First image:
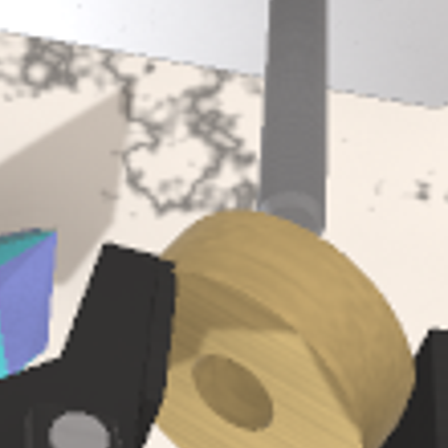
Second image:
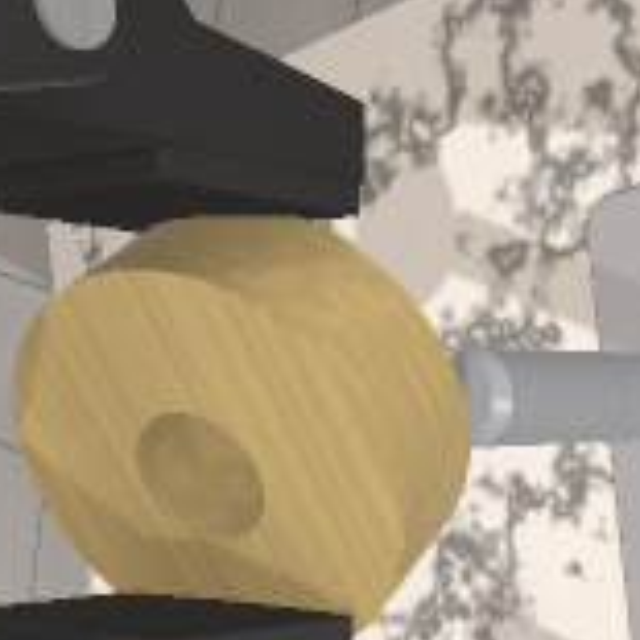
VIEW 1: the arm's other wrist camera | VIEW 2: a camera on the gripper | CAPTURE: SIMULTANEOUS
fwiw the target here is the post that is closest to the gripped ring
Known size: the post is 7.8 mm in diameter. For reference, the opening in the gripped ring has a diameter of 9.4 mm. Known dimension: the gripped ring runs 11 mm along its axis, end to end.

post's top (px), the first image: (291,226)
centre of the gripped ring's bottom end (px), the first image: (291,327)
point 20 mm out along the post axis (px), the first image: (287,347)
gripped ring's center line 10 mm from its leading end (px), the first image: (235,389)
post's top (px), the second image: (464,397)
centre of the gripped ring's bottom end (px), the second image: (281,398)
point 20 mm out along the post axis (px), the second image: (270,398)
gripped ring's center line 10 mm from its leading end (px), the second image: (204,472)
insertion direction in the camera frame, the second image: [0.66, -0.04, 0.75]
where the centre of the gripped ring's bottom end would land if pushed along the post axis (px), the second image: (453,397)
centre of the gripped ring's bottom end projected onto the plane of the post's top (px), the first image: (294,219)

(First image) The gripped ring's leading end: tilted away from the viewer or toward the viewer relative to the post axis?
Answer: toward

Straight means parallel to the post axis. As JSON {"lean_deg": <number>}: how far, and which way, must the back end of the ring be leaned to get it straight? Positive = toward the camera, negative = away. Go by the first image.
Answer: {"lean_deg": 5}

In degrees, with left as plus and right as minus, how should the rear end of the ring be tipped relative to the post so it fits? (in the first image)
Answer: -31°

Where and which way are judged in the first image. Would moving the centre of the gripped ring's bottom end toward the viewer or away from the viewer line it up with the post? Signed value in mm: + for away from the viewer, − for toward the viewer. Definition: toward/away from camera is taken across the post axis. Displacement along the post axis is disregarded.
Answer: 1

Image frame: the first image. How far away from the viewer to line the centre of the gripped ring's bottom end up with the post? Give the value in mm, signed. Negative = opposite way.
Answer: 1

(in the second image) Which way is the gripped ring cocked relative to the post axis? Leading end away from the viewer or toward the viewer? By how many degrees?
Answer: away, 14 degrees

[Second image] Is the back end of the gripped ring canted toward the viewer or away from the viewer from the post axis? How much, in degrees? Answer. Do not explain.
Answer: toward, 14 degrees
